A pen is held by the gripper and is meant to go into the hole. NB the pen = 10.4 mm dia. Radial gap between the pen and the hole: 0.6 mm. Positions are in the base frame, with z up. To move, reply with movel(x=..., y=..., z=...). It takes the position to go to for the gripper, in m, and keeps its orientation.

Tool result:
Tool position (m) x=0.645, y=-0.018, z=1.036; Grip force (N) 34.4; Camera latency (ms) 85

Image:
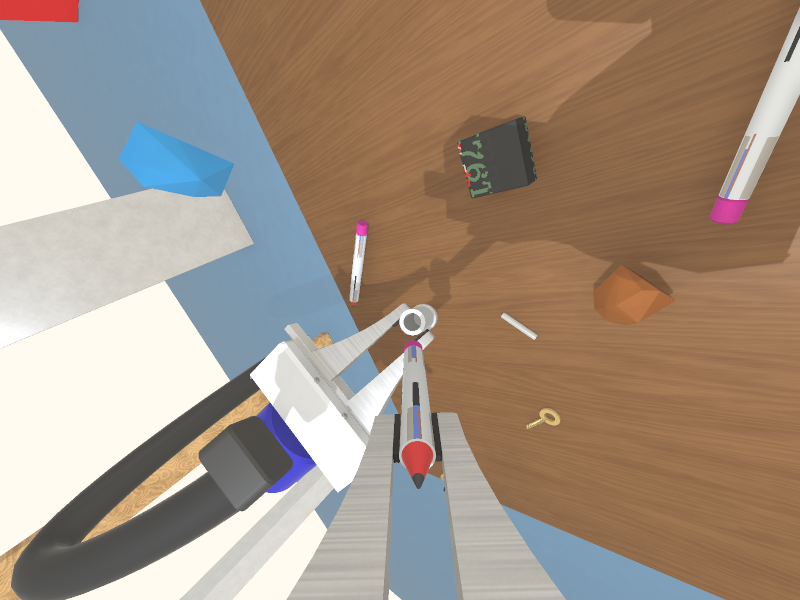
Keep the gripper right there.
movel(x=0.645, y=-0.018, z=1.036)
